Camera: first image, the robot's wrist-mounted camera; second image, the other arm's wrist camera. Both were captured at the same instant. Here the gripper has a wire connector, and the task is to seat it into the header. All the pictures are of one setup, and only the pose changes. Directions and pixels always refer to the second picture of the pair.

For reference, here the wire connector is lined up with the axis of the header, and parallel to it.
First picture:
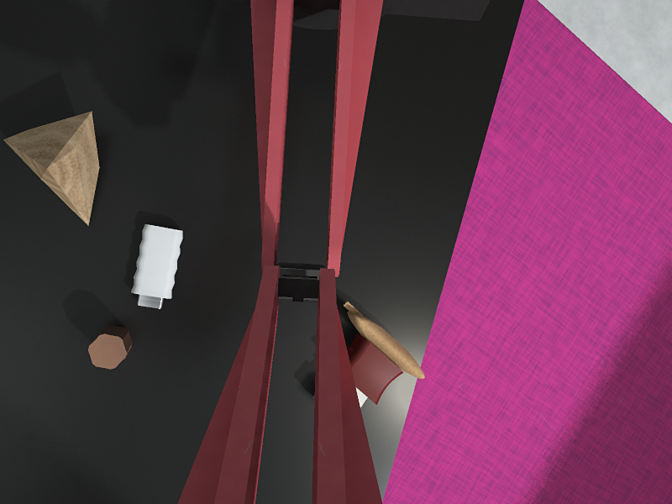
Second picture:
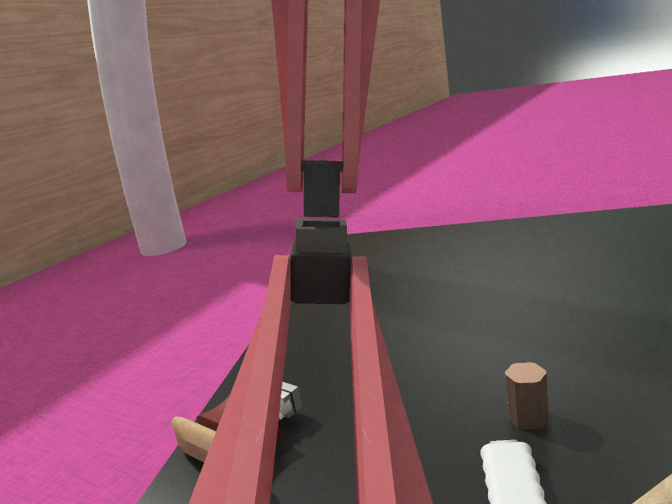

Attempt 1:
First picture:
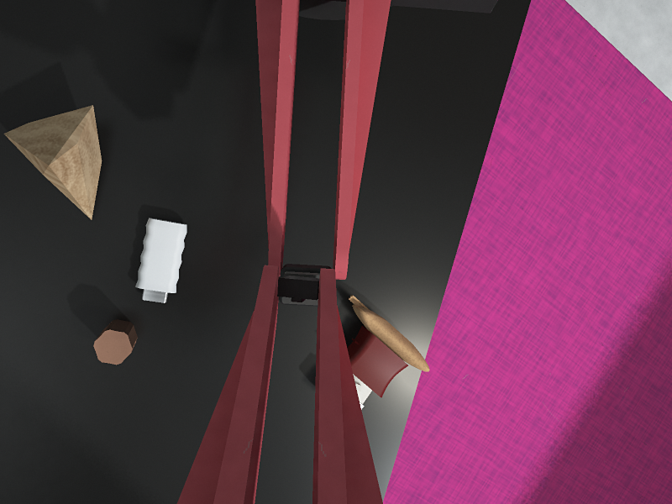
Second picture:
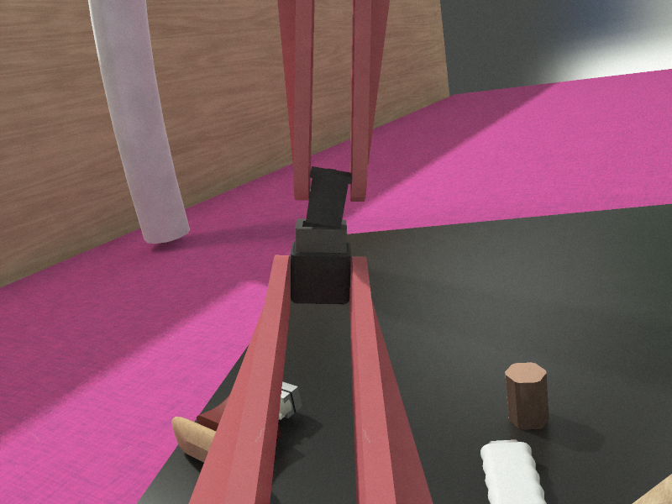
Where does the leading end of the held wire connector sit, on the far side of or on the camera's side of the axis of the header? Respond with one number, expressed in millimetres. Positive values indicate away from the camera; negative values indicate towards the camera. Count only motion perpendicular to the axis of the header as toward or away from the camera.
-1.6
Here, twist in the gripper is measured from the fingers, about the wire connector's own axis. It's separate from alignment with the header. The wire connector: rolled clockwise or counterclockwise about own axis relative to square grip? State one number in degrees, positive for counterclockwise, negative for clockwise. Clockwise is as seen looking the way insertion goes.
-2
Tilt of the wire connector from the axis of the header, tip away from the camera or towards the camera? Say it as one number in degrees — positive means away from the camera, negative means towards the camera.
1
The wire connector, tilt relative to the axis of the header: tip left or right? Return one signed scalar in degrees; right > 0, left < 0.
-8
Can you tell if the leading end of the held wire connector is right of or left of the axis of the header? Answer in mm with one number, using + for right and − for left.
0.6

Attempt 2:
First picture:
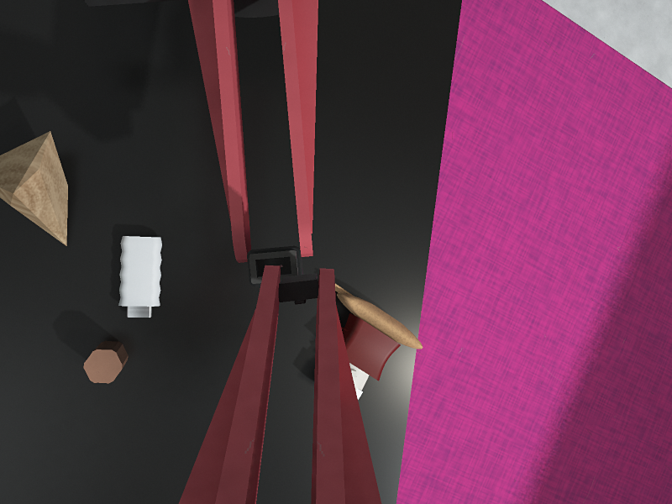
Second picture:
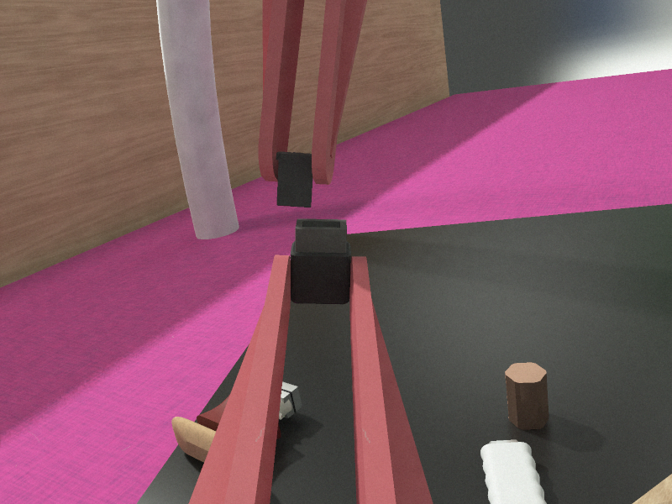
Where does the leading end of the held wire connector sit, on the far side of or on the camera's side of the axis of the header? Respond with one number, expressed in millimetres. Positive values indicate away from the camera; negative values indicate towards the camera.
6.0
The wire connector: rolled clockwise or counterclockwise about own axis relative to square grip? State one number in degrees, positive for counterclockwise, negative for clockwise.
10
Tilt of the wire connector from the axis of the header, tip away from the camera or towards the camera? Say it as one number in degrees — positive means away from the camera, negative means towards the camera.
-5
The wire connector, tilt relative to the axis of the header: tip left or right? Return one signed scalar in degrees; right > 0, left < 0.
-3
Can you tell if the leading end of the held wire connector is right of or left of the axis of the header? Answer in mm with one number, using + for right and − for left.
-8.4

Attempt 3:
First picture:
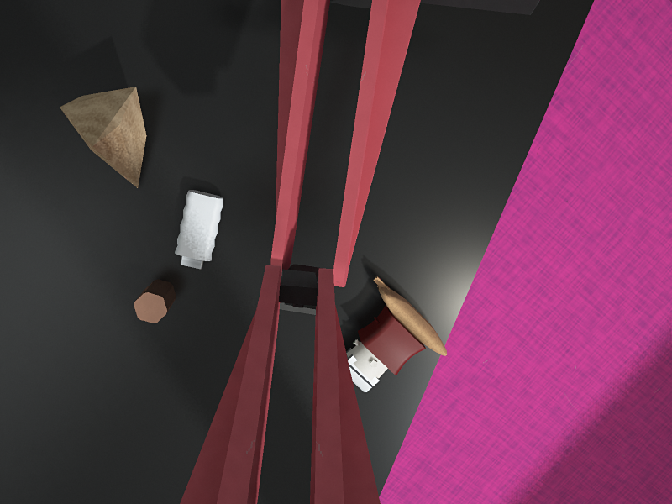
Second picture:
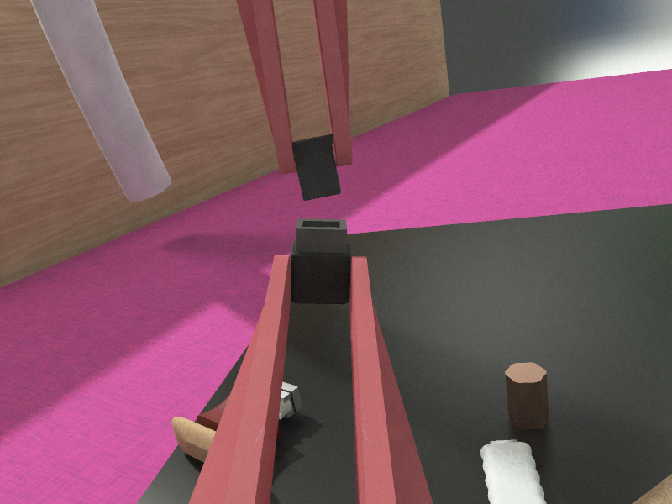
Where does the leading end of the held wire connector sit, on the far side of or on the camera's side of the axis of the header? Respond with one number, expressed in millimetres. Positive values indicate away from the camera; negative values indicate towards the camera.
-10.2
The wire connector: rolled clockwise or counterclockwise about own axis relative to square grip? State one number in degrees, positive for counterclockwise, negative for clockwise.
-4
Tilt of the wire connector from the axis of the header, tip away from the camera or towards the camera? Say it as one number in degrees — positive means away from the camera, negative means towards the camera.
-5
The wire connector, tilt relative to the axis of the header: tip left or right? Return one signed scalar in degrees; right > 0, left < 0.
13
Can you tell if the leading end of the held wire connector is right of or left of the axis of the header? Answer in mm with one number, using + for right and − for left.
0.2

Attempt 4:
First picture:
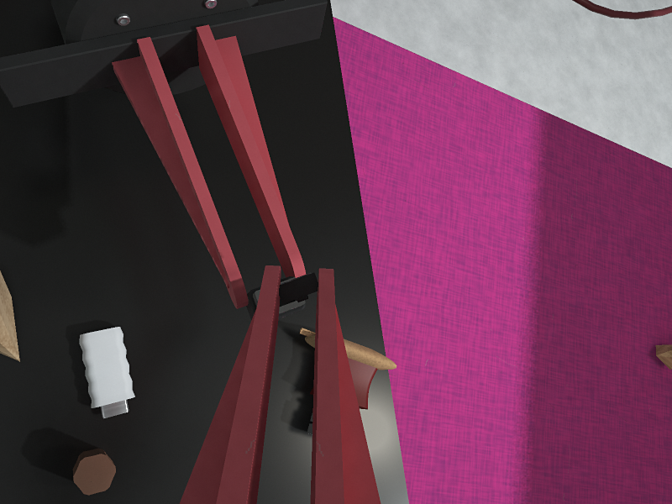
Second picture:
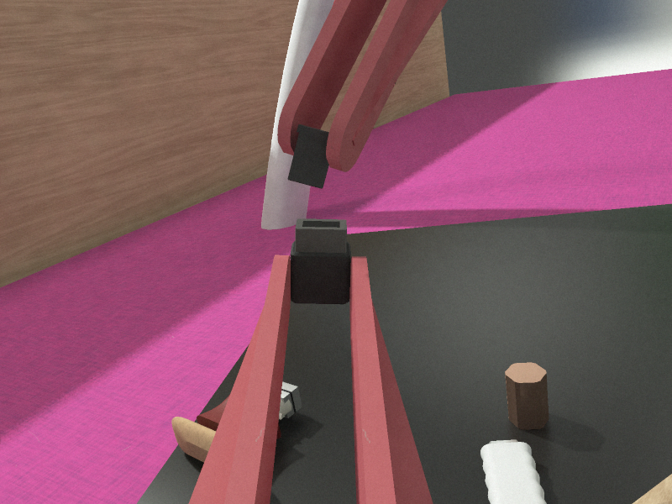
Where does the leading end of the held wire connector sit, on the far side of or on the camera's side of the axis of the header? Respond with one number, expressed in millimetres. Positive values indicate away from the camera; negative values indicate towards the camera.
-1.0
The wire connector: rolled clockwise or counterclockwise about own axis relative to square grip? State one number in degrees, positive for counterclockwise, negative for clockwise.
23
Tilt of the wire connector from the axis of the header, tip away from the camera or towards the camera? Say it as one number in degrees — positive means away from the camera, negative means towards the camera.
-6
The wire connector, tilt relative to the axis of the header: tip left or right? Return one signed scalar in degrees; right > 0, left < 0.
-14
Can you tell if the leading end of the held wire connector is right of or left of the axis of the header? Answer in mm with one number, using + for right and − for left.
-4.9

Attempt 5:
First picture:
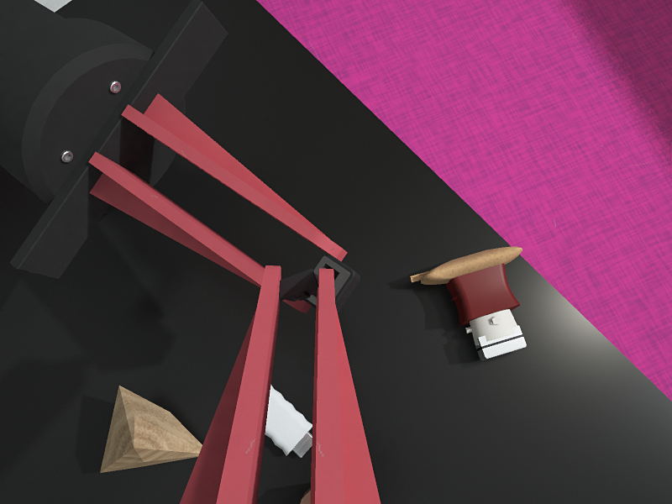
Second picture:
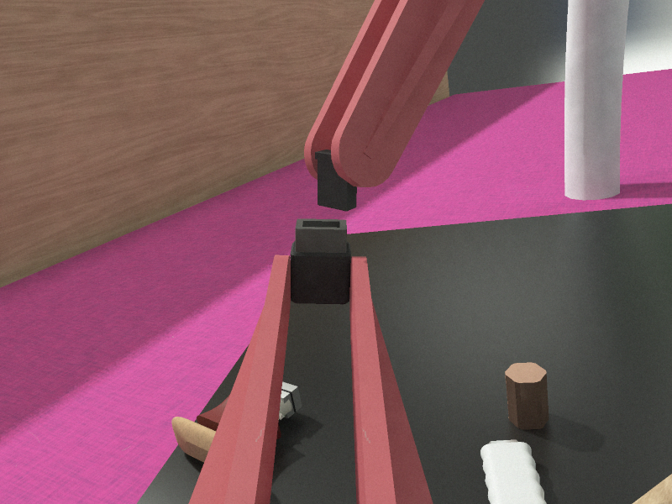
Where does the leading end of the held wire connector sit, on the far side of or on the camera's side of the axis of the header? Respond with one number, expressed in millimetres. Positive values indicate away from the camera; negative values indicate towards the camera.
-2.0
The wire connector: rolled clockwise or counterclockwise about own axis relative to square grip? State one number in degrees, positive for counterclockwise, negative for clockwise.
23
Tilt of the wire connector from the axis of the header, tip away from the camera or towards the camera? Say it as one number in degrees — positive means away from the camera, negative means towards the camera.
0
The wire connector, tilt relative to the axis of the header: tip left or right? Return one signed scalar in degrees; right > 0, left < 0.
1
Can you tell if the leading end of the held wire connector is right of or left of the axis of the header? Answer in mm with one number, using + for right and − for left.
4.5
